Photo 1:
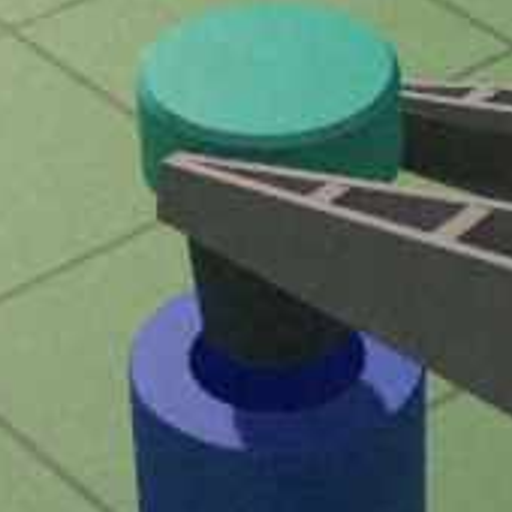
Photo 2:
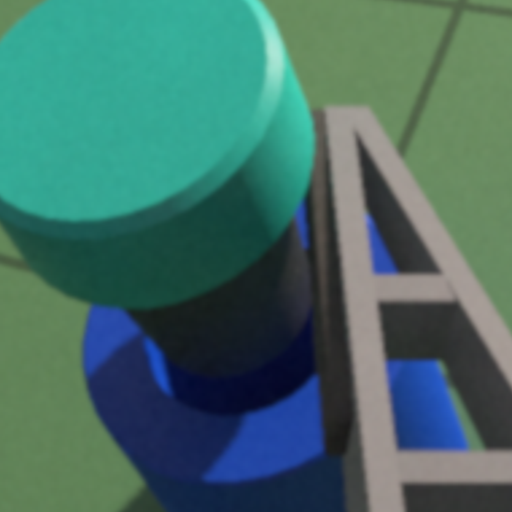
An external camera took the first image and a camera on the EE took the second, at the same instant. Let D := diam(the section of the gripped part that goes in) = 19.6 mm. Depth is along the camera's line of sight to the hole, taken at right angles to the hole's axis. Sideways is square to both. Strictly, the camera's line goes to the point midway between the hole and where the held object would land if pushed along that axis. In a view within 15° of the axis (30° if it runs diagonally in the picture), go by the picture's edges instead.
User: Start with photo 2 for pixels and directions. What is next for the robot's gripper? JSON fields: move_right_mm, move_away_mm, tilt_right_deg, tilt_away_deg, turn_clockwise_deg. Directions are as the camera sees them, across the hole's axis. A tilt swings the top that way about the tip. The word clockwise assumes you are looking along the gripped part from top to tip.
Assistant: {"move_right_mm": 0.0, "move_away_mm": 0.1, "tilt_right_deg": 0, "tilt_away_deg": 0, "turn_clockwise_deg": 0}
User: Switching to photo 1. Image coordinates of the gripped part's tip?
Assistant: (277, 323)
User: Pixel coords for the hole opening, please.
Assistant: (277, 356)
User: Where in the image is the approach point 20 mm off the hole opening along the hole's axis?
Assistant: (272, 209)
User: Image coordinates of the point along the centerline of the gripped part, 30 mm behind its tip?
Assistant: (269, 94)
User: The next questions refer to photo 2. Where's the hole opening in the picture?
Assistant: (240, 320)
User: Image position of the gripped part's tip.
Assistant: (228, 297)
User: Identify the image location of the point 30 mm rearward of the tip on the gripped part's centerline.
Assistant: (127, 110)
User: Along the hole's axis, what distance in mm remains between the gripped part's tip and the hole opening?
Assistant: 4.6 mm
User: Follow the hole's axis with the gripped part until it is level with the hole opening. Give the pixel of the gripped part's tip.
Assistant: (241, 321)
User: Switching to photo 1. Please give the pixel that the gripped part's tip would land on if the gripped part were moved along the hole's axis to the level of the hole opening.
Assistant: (278, 356)
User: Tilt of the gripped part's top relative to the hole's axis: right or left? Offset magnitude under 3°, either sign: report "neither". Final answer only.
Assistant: neither
